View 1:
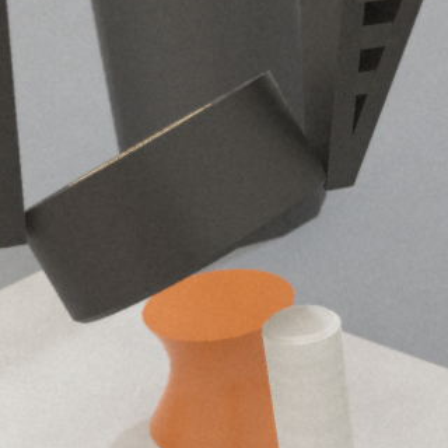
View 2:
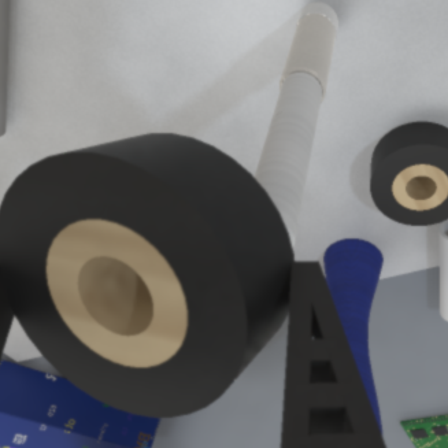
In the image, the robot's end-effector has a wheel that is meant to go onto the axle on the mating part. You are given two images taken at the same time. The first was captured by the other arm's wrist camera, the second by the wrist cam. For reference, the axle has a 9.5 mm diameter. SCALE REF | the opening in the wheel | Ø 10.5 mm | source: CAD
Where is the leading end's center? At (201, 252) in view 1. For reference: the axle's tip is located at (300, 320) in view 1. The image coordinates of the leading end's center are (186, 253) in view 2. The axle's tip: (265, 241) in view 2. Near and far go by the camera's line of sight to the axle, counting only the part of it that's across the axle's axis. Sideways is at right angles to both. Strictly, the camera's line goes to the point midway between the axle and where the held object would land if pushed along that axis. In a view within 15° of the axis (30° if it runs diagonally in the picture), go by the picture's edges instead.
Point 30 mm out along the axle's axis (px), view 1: (269, 80)
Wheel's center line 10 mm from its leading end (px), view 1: (159, 178)
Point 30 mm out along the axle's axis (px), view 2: (224, 407)
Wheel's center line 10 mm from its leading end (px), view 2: (140, 281)
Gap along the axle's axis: 9.4 mm
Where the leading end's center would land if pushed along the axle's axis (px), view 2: (203, 211)
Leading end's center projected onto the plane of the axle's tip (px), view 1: (212, 321)
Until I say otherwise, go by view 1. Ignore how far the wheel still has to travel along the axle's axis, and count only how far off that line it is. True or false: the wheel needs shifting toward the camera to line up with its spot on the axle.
True
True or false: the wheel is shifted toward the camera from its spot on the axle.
False
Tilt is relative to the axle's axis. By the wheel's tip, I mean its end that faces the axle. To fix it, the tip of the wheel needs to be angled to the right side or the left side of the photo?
It needs to be angled to the left side.
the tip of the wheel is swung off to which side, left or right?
right
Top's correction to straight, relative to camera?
17° toward the camera.
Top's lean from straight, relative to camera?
17° away from the camera.
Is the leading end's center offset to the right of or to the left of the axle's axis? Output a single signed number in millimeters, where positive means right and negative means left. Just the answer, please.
-10.5
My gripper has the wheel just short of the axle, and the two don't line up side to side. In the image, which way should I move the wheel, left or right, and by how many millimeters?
Right, 10.5 mm
